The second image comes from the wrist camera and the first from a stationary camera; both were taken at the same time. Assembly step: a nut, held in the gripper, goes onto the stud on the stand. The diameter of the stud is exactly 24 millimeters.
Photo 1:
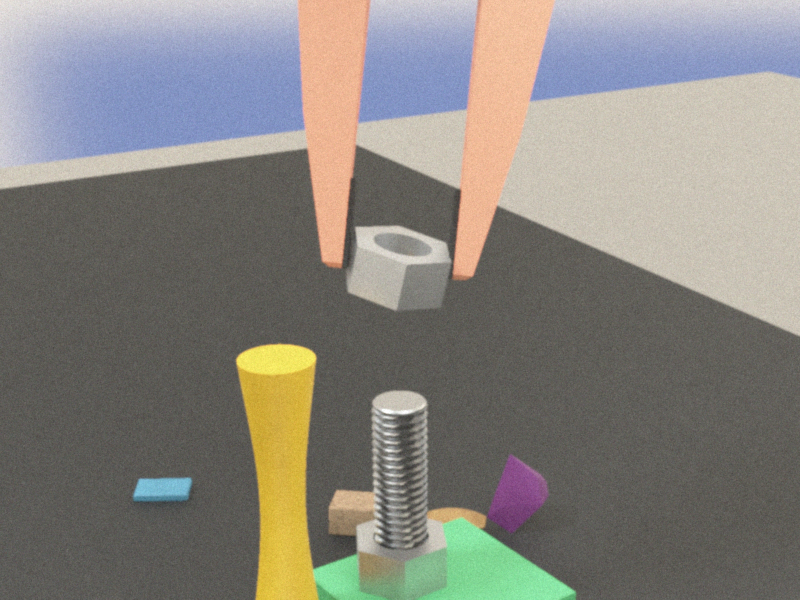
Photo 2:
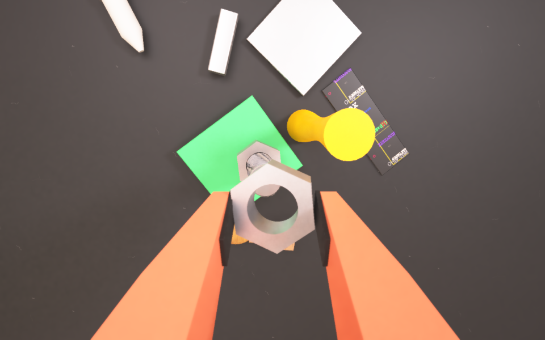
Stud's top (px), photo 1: (399, 400)
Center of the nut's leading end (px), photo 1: (392, 290)
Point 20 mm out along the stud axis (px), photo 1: (398, 357)
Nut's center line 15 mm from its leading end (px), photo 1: (400, 256)
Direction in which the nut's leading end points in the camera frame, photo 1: [-0.21, 0.91, 0.37]
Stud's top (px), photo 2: (265, 180)
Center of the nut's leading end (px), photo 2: (276, 199)
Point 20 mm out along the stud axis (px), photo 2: (267, 187)
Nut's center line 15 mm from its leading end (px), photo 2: (273, 206)
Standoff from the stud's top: 50 mm
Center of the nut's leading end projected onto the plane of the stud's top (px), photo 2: (268, 180)
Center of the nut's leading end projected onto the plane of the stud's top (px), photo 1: (394, 401)
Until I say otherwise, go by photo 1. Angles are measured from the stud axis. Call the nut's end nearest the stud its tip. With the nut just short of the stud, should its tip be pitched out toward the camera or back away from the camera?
Out toward the camera
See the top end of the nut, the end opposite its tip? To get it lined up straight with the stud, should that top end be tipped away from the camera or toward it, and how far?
Away from the camera, 3 degrees.
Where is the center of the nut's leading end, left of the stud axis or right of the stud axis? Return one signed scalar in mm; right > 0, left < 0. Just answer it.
-2
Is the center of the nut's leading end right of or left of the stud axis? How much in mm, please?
Left, 2 mm
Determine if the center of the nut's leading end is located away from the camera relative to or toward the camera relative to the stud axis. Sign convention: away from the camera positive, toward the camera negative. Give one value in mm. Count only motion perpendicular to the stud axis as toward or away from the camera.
0
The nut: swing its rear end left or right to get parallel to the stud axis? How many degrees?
Left, 12 deg
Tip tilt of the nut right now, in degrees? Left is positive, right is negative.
+12°
